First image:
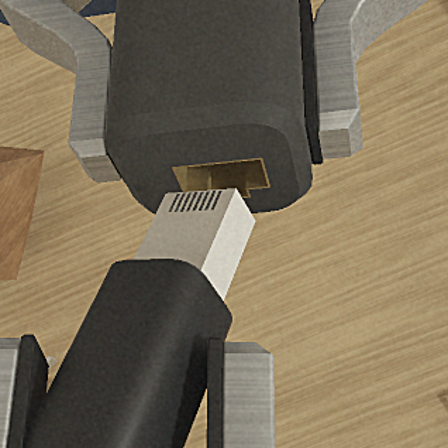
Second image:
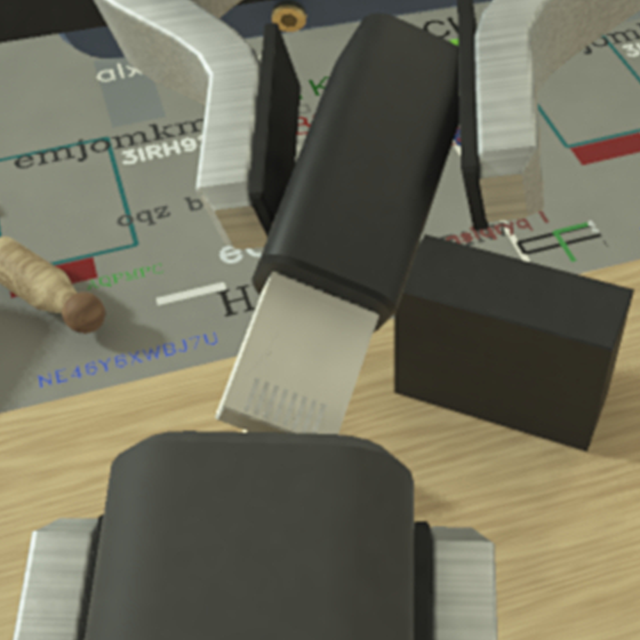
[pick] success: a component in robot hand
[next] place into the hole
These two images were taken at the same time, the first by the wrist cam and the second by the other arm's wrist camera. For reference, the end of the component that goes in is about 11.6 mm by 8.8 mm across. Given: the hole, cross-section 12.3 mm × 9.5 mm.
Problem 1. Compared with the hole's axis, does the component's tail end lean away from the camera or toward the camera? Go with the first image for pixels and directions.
toward
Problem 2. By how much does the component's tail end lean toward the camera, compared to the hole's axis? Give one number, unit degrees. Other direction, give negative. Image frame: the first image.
+8
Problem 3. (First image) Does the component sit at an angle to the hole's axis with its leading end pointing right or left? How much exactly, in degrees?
right, 19°
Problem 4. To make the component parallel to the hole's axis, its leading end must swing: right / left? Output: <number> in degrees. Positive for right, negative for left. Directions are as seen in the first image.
-19
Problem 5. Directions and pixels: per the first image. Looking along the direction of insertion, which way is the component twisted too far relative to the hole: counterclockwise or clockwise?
counterclockwise
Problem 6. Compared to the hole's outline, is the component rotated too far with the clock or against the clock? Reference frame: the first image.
against
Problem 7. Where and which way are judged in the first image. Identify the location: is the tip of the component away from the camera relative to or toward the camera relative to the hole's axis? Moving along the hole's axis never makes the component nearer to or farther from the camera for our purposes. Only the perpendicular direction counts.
toward
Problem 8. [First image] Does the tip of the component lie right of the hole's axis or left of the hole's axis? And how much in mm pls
left, 1.5 mm
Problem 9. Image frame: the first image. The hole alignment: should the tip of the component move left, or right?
right
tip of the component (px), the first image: [210, 205]
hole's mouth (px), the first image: [222, 177]
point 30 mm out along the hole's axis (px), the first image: [220, 378]
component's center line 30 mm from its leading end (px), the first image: [128, 390]
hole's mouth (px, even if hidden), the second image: [256, 486]
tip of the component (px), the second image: [272, 434]
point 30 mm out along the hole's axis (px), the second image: [275, 239]
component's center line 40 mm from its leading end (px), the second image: [393, 98]
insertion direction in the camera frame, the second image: [-0.03, 0.89, -0.46]
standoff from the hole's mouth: 5.2 mm
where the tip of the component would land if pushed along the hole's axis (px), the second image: [268, 482]
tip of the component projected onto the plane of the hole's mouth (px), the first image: [211, 174]
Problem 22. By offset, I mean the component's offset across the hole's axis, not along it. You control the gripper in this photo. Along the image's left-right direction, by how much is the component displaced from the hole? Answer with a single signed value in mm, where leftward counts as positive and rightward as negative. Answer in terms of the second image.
-1.2 mm
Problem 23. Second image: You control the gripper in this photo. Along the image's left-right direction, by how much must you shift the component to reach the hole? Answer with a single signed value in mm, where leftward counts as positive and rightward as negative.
+1.2 mm
